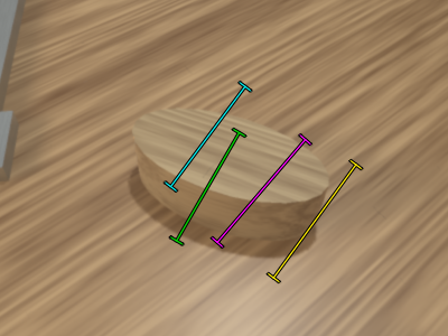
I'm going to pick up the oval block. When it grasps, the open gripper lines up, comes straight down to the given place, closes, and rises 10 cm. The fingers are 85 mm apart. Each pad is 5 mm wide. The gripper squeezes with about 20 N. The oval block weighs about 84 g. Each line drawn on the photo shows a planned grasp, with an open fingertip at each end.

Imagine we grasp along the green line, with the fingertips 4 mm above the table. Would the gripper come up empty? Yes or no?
No
